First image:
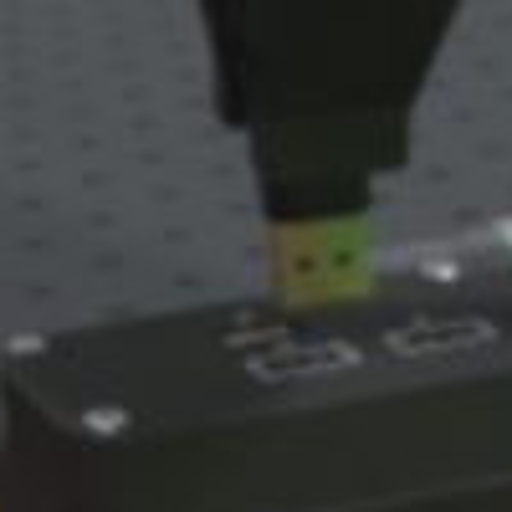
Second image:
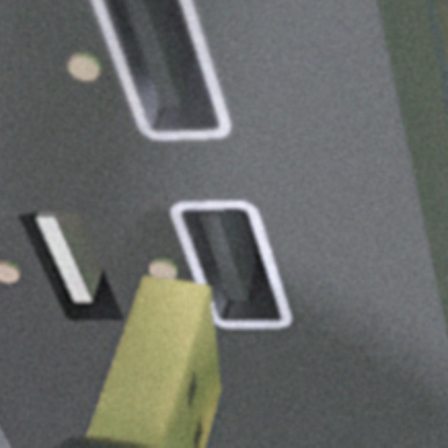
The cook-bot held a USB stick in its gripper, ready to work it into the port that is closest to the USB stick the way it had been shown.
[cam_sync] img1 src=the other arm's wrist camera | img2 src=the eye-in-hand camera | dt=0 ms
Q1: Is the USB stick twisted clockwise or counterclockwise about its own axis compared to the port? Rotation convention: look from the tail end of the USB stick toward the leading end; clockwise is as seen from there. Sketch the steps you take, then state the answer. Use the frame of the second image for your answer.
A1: Across its leading end, its midline runs from (151, 328) to (216, 337)
Matched to the port, that would run from (152, 332) to (215, 334)
So it's rolled about 11° clockwise
Answer: clockwise

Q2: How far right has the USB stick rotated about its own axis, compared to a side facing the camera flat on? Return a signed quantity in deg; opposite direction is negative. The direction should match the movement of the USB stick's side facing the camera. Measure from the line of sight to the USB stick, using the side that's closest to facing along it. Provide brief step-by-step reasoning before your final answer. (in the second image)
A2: Across its leading end, its midline runs from (151, 328) to (216, 337)
Square to the camera, that would run from (152, 323) to (216, 342)
So it's rolled about 14° left
Answer: -14

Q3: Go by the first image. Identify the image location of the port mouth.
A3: (303, 361)

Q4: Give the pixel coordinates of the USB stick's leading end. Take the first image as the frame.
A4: (322, 296)

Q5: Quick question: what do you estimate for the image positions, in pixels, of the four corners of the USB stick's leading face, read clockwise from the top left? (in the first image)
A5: (273, 297), (361, 285), (371, 295), (282, 307)

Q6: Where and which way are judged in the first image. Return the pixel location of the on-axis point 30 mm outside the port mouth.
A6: (295, 151)

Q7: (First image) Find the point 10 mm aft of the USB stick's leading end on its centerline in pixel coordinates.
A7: (316, 226)

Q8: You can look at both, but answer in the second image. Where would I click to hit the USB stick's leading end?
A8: (184, 333)

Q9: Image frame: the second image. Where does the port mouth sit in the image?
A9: (233, 266)

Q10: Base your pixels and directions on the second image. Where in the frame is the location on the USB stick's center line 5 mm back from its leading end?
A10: (163, 398)

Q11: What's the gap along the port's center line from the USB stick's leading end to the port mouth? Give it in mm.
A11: 8.6 mm

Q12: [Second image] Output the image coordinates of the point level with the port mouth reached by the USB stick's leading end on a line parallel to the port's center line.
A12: (211, 235)

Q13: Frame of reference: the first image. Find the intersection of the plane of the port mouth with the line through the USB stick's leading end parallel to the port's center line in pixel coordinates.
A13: (323, 355)
